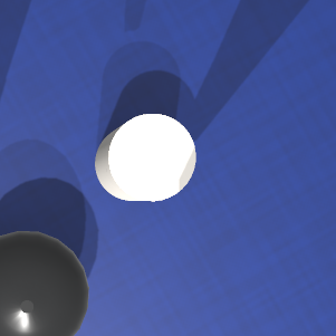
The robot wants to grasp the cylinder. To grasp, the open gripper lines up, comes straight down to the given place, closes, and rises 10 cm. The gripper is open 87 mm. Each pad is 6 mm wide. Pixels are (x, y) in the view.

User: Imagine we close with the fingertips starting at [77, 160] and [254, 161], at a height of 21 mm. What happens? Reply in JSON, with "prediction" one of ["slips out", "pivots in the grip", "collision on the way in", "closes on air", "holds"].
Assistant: {"prediction": "holds"}
